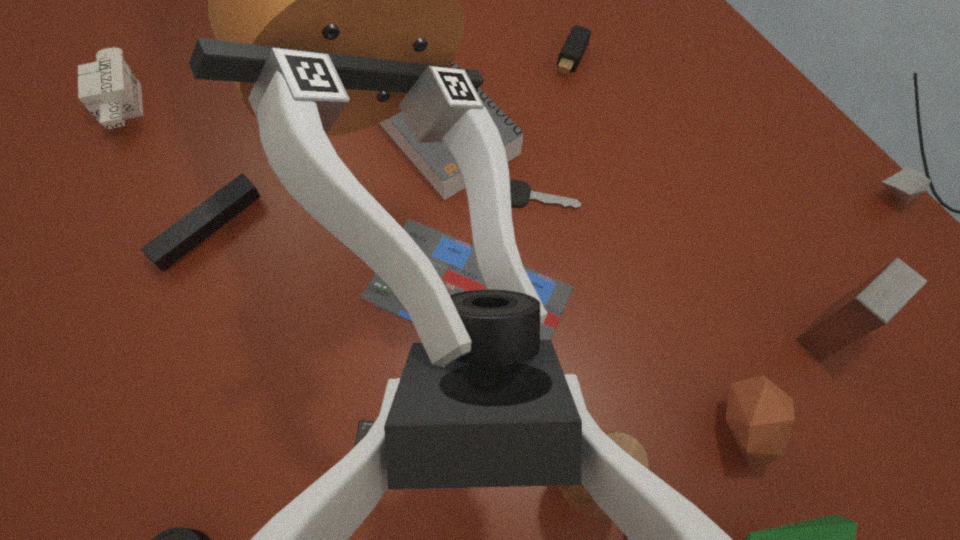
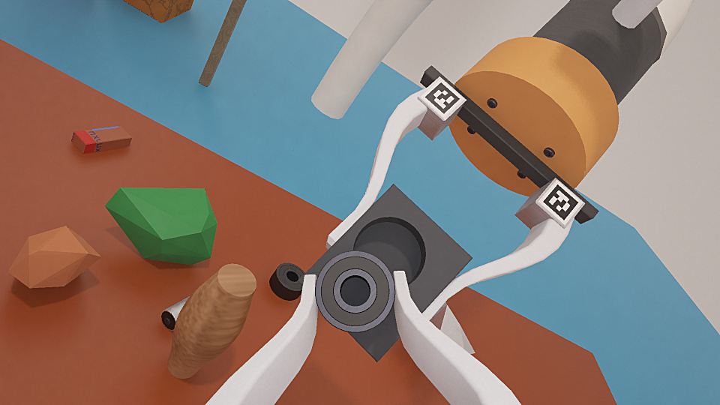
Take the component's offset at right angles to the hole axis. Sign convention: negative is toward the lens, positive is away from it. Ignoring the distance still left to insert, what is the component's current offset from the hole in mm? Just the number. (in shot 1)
20.2
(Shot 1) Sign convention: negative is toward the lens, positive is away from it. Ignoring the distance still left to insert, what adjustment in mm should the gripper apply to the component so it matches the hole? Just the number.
-20.2
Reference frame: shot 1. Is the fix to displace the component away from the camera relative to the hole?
No
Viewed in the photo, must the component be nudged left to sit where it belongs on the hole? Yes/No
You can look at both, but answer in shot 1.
No
